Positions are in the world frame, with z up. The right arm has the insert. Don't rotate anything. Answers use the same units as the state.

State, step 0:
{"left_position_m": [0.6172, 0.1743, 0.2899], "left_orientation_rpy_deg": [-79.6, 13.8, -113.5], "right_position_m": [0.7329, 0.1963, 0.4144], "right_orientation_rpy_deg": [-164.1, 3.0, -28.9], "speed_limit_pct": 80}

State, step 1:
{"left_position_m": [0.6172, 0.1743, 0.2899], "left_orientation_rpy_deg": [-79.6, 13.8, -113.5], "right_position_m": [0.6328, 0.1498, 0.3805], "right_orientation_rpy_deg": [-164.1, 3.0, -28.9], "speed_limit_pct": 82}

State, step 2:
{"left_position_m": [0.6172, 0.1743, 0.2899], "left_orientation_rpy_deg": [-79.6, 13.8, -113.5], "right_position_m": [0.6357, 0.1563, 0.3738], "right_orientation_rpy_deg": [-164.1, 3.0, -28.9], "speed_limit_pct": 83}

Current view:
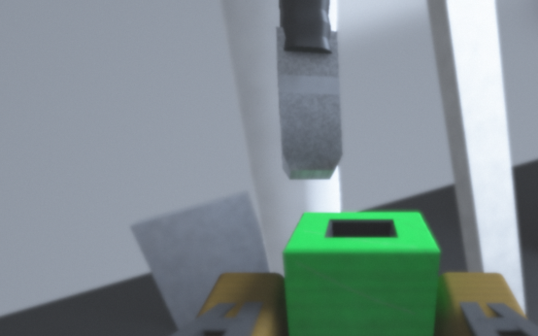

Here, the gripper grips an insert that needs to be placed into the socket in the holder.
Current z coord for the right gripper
0.3738
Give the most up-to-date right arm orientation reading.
[-164.1, 3.0, -28.9]
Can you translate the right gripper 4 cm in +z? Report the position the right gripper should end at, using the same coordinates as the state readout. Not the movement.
[0.6357, 0.1563, 0.4138]
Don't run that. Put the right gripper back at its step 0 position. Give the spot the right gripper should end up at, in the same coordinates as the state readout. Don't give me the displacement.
[0.7329, 0.1963, 0.4144]
